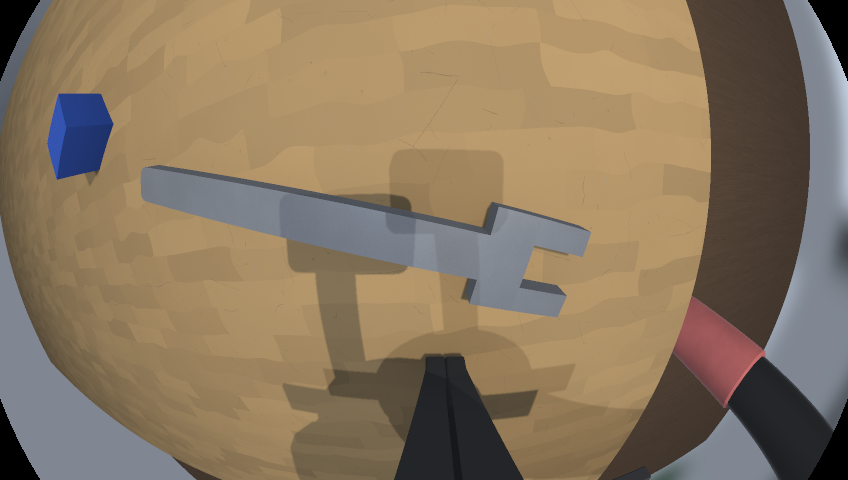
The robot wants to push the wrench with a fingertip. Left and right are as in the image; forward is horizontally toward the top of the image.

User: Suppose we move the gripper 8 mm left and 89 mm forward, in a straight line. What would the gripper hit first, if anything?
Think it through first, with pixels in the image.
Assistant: Path of the gripper's tip: (444, 367) to (428, 182)
Height above the table: 4 mm to 4 mm
After 46 mm, a finger hits the wrench at (462, 276).
Answer: The wrench
